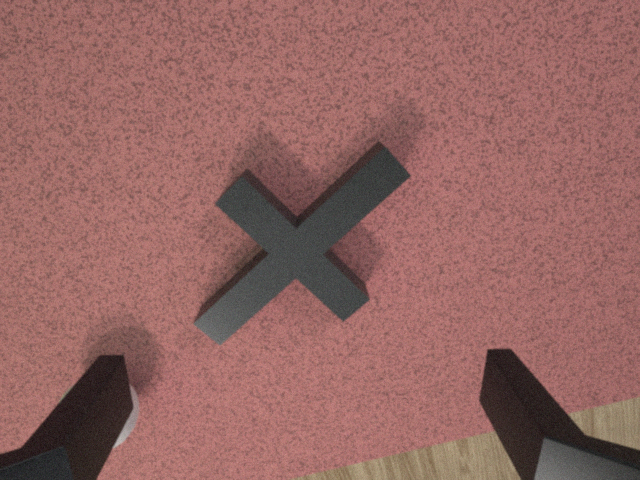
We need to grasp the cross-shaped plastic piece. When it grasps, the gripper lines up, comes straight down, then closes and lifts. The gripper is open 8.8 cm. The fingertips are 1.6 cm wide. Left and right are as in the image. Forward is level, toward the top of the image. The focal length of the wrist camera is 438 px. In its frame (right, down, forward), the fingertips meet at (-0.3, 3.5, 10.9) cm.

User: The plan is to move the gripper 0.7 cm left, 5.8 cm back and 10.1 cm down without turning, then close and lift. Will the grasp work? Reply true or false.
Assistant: false
